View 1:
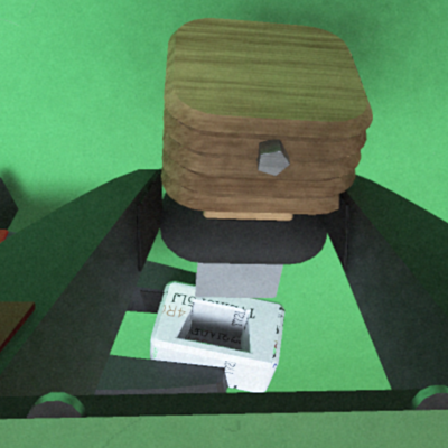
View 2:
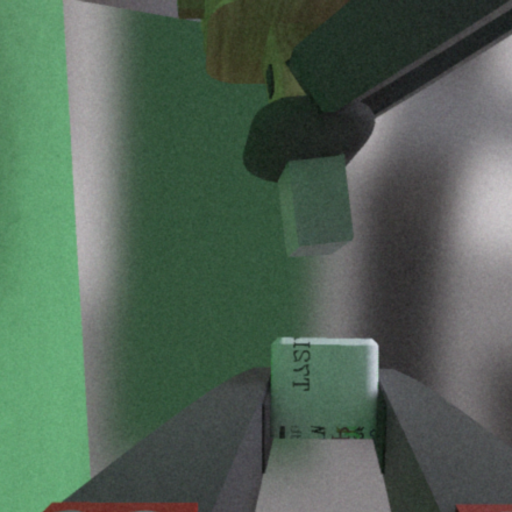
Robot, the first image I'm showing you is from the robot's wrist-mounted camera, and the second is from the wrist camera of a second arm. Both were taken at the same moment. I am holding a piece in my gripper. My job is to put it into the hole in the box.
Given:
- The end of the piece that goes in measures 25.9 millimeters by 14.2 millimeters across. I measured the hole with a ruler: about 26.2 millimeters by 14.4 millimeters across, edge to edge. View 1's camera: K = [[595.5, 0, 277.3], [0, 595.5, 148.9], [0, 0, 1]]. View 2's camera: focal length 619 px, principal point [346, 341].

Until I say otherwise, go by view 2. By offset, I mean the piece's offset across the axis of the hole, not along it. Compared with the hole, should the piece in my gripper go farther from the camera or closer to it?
It should go closer to the camera.

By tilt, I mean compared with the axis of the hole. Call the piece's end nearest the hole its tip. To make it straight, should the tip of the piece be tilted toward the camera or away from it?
The tip should be tilted 3° toward the camera.

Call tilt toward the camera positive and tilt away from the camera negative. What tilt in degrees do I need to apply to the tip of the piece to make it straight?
+3°

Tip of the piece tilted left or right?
Right

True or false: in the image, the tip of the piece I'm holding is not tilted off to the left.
True

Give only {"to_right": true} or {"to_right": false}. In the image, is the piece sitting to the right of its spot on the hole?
{"to_right": false}

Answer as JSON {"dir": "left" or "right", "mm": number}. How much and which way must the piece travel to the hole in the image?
{"dir": "right", "mm": 3.8}
